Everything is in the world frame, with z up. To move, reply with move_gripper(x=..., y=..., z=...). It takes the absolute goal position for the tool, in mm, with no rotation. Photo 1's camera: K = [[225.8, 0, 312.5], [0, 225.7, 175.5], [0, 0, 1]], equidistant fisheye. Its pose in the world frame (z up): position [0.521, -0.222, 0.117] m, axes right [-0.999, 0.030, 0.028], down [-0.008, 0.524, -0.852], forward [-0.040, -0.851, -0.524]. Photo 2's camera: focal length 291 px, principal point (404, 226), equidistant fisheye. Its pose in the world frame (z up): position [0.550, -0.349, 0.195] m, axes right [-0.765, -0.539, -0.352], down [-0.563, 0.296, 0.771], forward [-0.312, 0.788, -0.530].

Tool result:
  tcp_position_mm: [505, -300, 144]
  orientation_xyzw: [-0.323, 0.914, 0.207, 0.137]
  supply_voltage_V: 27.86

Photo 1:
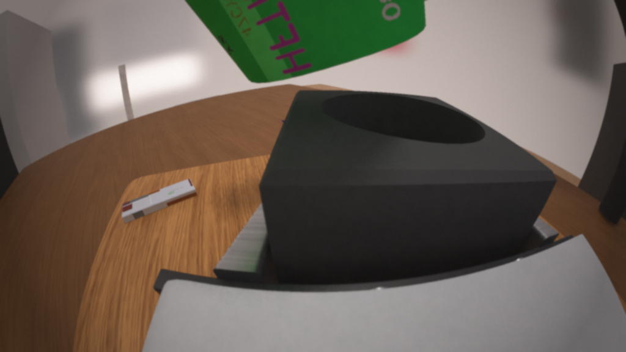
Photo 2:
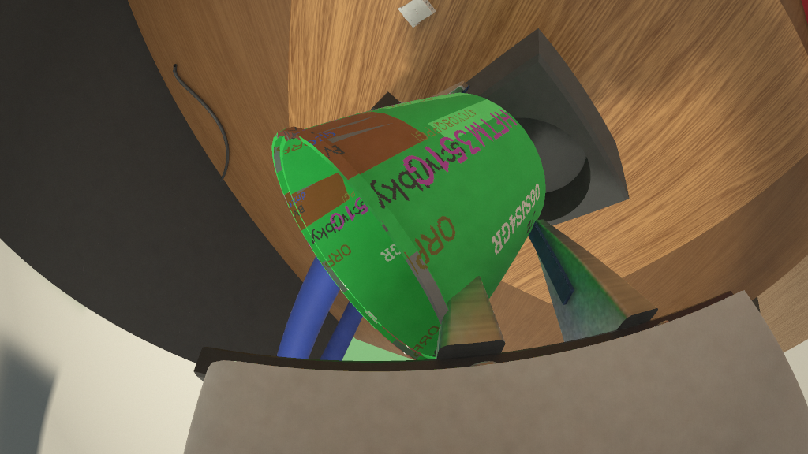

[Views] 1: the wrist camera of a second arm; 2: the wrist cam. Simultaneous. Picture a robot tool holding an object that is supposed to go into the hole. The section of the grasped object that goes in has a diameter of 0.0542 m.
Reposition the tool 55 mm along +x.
move_gripper(x=560, y=-300, z=144)
